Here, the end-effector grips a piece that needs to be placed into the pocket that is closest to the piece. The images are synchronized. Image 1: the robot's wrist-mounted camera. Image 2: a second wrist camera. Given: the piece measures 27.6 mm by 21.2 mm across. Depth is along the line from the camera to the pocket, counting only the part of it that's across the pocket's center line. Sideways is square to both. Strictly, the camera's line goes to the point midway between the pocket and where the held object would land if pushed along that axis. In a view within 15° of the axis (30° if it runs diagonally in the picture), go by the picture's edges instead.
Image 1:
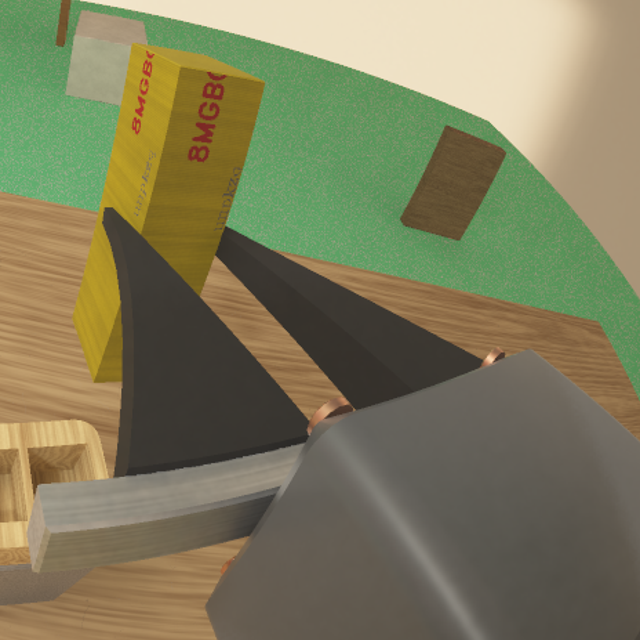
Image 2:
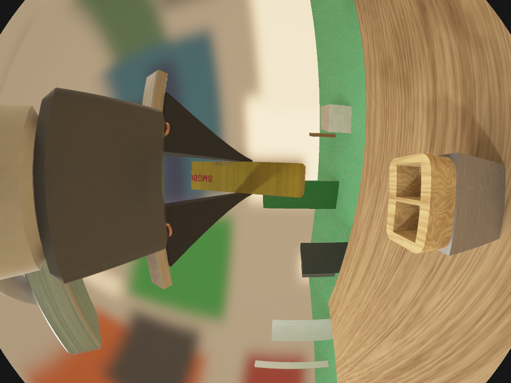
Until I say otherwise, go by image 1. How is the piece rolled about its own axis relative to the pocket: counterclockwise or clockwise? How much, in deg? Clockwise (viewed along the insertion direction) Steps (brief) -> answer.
Across its tip, its midline runs from (81, 349) to (148, 348)
Matched to the pocket, that would run from (82, 349) to (148, 347)
So it's rolled about 1° clockwise
=> 1 degree clockwise
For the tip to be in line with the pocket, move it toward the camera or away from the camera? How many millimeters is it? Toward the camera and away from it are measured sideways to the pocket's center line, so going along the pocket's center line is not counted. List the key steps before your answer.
Image 1: tip at (116, 348), pocket at (63, 480)
Image 2: tip at (303, 180), pocket at (407, 181)
Let g be the gap along the axis, d the offset away from image 1's camera, and s the offset to the right in image 1
s ≈ -4.2 mm
In image 1 it looks 40.0 mm out along the axis: 0.44 g + 0.9 d + 0.02 s = 40.0
In image 2 it looks 68.3 mm out along the axis: 0.78 g + 0.52 d - 0.34 s = 68.3
Solving: g = 83.1 mm, d = 3.9 mm
=> 3.9 mm toward
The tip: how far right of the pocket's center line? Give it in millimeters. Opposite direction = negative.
-4.2
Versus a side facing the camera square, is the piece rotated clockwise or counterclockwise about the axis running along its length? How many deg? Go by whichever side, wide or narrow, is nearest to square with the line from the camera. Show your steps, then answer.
Across its tip, its midline runs from (81, 349) to (148, 348)
Square to the camera, that would run from (82, 337) to (150, 359)
So it's rolled about 29° counterclockwise
=> 29 degrees counterclockwise
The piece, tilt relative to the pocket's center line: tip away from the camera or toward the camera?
toward
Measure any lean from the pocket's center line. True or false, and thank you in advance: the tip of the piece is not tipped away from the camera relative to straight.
True
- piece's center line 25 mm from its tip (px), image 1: (140, 277)
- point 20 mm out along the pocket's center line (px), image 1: (75, 459)
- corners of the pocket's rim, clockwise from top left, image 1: (27, 447), (87, 443), (102, 512), (36, 520)
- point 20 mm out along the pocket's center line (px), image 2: (387, 180)
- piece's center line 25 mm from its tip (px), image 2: (268, 178)
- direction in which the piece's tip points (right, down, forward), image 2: [0.95, 0.07, -0.31]
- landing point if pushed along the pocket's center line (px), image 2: (403, 182)
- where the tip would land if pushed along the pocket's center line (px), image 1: (58, 468)
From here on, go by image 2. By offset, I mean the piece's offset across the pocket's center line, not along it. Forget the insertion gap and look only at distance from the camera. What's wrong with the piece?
Too far from the camera.
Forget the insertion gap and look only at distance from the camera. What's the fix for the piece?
Move it toward the camera.
